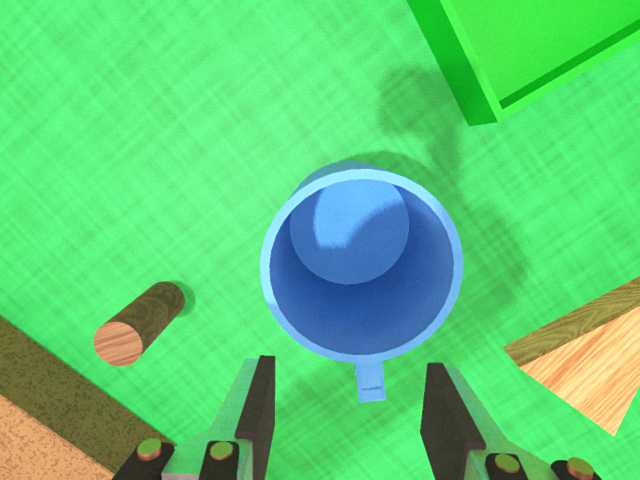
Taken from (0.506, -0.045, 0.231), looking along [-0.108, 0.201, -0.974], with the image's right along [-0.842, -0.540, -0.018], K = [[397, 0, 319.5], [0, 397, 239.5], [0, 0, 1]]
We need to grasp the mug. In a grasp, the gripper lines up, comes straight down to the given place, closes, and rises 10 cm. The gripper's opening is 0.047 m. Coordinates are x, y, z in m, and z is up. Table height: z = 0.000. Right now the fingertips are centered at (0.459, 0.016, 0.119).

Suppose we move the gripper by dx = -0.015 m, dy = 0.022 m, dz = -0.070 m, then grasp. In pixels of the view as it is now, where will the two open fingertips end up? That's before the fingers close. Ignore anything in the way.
(295, 354) and (388, 358)

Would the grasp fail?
No.

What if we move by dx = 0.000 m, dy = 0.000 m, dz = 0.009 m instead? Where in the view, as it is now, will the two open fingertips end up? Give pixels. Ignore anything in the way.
(271, 409) and (429, 416)

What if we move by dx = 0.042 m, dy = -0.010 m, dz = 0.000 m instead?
(172, 299) and (328, 306)
